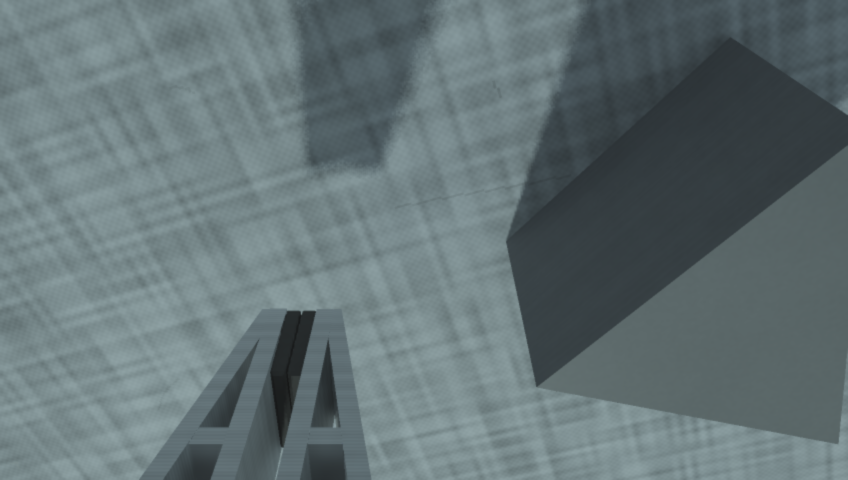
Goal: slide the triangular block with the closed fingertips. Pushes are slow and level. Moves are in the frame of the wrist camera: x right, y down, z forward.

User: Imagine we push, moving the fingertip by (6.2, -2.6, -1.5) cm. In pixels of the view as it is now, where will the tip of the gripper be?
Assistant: (751, 169)

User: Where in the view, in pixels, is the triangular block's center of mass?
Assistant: (690, 256)

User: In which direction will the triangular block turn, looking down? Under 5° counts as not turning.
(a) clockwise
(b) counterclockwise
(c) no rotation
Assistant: a

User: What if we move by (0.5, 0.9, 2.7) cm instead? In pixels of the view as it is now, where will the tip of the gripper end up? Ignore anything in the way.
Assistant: (354, 373)
